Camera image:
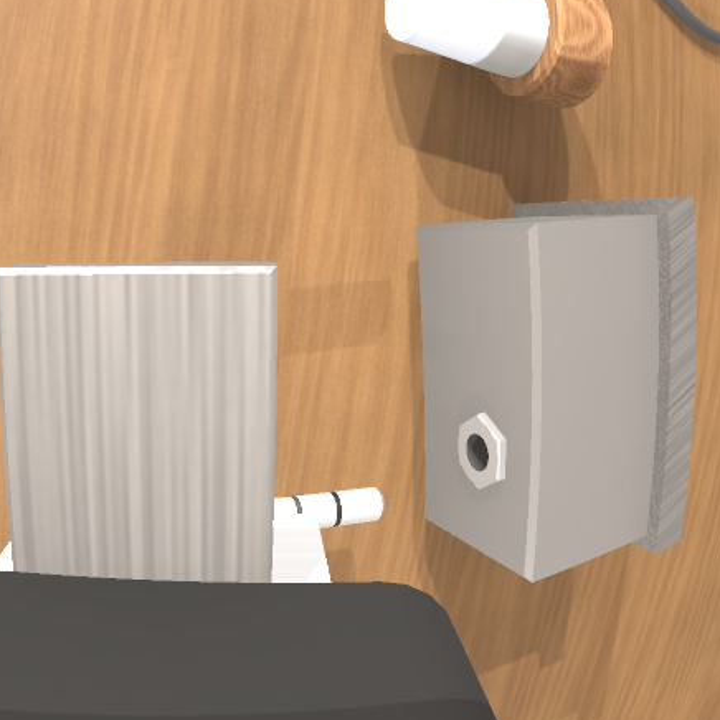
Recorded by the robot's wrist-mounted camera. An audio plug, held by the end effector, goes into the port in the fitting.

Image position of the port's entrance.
(477, 452)
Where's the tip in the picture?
(378, 503)
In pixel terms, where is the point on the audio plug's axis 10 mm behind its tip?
(329, 509)
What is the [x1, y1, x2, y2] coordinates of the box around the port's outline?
[466, 433, 488, 471]
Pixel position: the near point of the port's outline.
(487, 449)
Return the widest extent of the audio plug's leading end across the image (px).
24
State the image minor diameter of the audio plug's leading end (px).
10
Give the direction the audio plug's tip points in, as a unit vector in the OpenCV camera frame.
[0.98, -0.03, 0.20]
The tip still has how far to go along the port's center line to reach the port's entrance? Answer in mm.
15.8 mm
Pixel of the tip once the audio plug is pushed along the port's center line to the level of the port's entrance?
(448, 485)
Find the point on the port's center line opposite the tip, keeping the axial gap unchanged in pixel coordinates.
(404, 470)
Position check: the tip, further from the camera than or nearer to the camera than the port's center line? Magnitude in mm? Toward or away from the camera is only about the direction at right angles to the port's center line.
12.2 mm further
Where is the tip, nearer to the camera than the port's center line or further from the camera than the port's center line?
Further
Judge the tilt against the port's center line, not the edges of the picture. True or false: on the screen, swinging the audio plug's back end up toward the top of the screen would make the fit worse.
True
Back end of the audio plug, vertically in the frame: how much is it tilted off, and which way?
5.3°, up
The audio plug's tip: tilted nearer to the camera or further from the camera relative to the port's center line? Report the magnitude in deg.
0.4° nearer
